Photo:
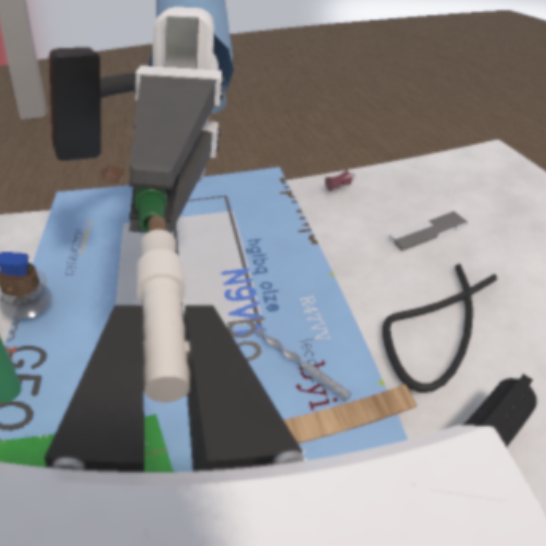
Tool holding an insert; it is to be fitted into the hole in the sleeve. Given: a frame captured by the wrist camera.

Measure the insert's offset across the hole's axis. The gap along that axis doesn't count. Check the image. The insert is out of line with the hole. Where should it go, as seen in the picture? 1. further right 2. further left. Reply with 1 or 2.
2

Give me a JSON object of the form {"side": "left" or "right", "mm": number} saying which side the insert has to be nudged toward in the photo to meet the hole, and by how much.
{"side": "left", "mm": 1.7}

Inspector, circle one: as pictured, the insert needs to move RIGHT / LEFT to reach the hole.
Left

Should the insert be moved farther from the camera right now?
Yes

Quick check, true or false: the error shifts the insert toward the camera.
True

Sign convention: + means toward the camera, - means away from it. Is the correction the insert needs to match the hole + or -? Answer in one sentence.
The correction is -.
